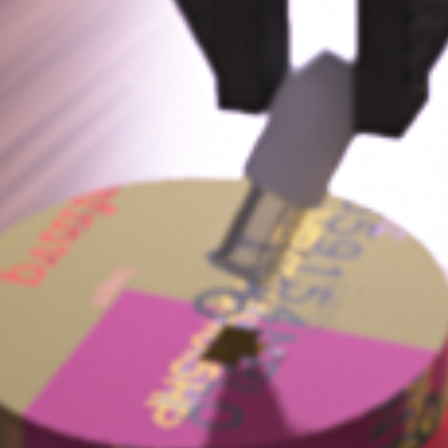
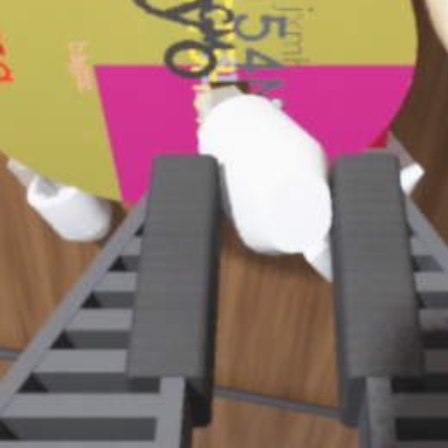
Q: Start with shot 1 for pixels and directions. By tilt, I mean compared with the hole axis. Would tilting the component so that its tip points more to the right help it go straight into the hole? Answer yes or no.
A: yes

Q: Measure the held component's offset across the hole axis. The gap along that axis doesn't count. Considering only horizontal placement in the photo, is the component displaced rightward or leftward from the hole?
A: It's displaced rightward.

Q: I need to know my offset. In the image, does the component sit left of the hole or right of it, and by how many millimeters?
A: Right of it, 1.4 mm

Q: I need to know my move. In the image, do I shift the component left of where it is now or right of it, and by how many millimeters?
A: Left of it, 1.4 mm

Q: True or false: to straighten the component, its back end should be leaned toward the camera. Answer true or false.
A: true

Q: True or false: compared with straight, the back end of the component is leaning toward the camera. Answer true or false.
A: false

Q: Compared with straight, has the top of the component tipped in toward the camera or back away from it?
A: It has tipped 20 degrees back away from the camera.

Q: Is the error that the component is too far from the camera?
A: Yes

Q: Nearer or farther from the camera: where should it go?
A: nearer
